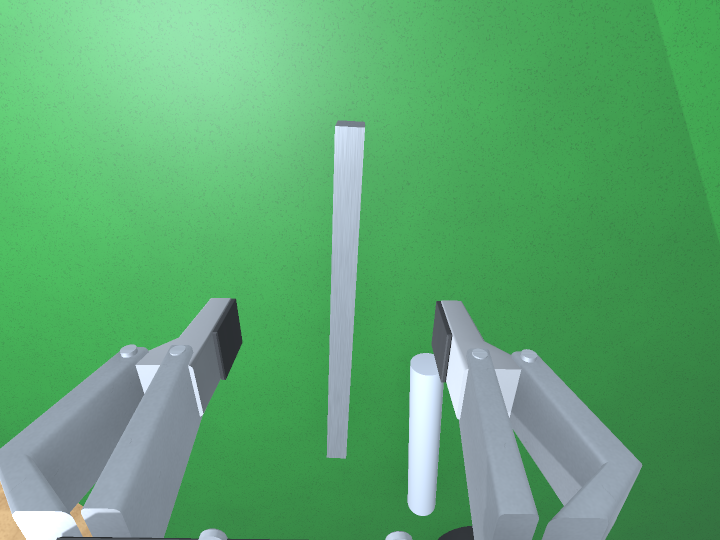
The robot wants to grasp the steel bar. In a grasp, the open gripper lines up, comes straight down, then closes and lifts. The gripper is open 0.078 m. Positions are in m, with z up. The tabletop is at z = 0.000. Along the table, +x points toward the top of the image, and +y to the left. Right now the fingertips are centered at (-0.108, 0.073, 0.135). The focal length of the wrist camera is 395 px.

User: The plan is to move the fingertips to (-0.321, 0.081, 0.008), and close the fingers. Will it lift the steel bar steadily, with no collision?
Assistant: No

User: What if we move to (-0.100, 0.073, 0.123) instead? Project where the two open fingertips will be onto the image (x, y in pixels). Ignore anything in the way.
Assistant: (245, 288) and (430, 291)

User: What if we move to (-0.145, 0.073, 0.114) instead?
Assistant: (261, 360) and (420, 362)

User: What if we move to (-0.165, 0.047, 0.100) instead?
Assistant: (318, 372) and (461, 373)

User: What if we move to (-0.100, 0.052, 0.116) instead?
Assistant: (297, 280) and (477, 283)

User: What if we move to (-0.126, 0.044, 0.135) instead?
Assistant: (314, 356) and (499, 358)

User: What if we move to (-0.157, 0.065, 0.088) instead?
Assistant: (288, 345) and (427, 347)

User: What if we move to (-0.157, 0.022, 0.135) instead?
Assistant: (365, 409) and (536, 411)
